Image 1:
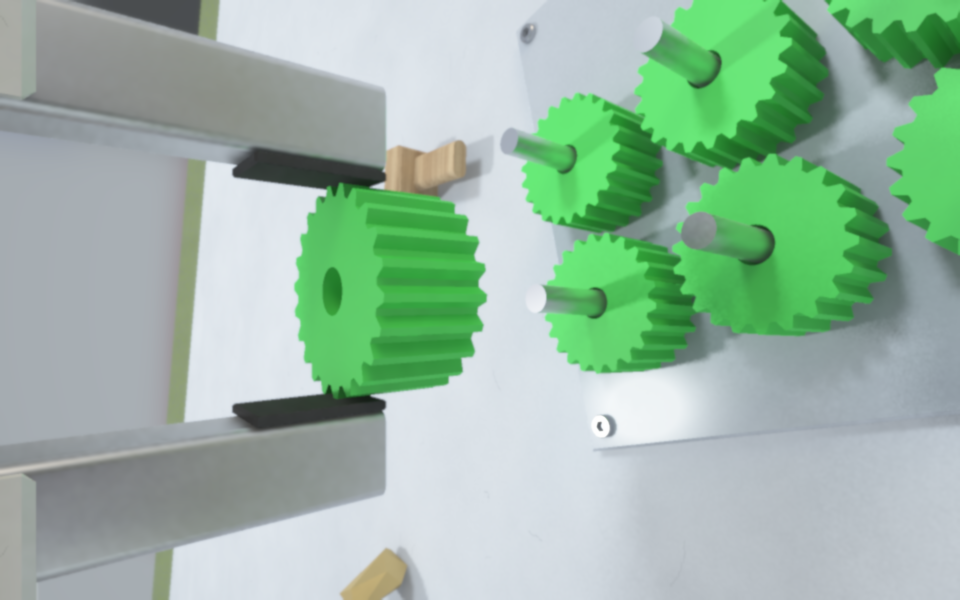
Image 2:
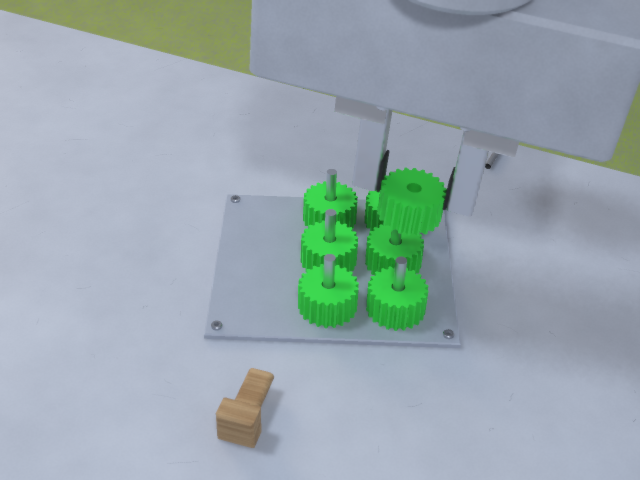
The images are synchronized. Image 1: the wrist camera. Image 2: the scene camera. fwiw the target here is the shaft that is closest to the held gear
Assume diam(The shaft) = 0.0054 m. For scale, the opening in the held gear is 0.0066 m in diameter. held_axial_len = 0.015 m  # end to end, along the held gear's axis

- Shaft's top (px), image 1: [535, 298]
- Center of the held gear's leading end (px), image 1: [427, 292]
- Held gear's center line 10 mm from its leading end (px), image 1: [367, 291]
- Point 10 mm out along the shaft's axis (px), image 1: [494, 294]
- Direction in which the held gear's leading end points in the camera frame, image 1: [0.78, 0.00, 0.62]
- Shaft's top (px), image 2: [401, 260]
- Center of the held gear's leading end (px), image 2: [409, 214]
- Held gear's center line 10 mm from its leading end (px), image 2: [412, 197]
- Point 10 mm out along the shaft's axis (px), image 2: [403, 244]
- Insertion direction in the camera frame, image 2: [-0.03, 0.76, 0.65]
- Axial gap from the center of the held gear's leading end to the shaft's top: 25.7 mm
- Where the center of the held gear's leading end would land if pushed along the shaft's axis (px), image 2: [404, 257]
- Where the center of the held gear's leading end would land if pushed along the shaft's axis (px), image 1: [545, 301]
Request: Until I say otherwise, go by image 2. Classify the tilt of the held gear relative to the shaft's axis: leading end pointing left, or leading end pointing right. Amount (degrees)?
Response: 3 degrees left
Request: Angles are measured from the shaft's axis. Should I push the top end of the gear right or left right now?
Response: Left
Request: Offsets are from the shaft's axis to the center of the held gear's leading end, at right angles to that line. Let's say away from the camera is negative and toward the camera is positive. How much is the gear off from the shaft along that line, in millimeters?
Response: -2.5 mm
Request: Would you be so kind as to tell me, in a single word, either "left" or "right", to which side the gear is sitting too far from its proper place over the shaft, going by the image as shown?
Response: right
